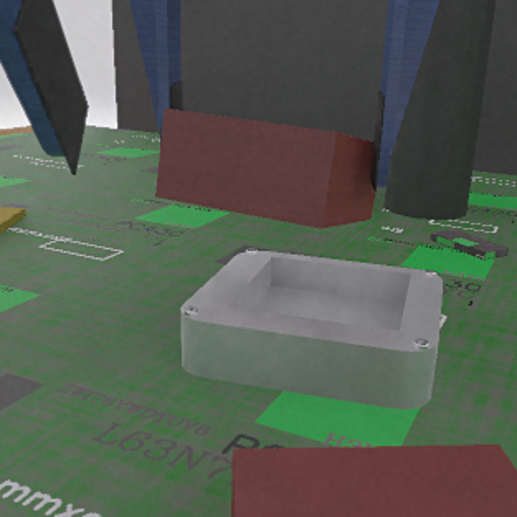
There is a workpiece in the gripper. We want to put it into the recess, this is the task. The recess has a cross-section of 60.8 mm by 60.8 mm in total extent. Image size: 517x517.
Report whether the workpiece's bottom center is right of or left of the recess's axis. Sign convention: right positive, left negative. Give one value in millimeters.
-23

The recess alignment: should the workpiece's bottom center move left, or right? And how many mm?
right, 23 mm

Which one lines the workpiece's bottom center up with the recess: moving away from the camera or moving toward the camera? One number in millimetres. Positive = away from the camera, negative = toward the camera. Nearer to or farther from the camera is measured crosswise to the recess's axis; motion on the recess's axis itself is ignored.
8

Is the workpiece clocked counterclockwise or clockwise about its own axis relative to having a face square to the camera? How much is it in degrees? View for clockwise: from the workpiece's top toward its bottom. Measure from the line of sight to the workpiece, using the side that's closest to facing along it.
clockwise, 23 degrees

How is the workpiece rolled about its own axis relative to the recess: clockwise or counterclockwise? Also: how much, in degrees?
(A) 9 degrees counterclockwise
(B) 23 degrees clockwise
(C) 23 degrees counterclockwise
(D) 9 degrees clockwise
D

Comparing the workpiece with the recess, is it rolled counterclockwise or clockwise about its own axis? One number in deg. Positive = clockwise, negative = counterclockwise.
9

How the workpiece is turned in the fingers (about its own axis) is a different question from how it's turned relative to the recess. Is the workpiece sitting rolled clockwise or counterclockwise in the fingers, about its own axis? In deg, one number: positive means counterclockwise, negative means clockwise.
-20

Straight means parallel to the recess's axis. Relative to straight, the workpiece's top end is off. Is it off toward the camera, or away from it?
away

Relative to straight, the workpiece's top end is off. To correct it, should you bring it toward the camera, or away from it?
toward

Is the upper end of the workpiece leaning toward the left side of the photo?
No

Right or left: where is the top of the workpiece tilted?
right

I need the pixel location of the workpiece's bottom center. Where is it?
[271, 209]

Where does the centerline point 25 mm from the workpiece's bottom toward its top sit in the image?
[280, 139]

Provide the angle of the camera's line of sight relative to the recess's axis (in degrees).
69 degrees

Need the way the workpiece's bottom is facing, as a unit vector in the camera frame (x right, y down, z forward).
[-0.15, 0.97, 0.20]

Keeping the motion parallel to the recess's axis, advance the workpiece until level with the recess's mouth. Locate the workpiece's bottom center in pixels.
[267, 292]
